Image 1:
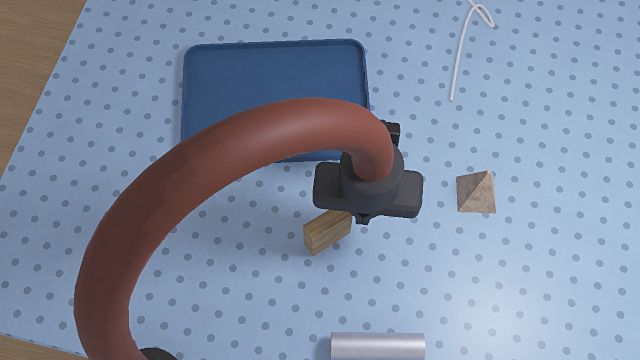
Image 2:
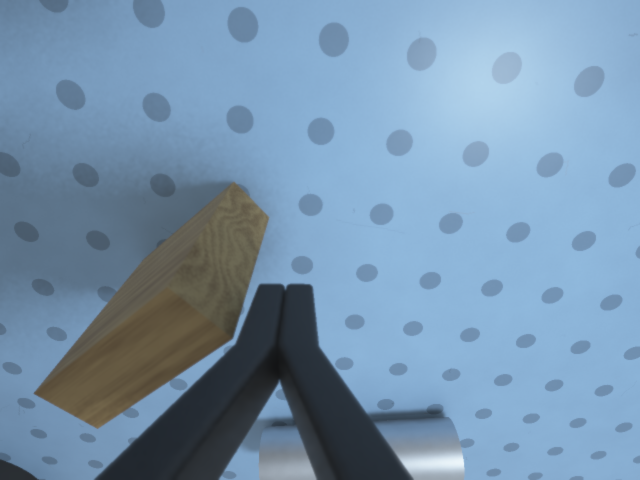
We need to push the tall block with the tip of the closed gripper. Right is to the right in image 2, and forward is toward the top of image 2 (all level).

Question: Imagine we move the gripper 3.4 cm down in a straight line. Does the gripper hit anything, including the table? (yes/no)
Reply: yes
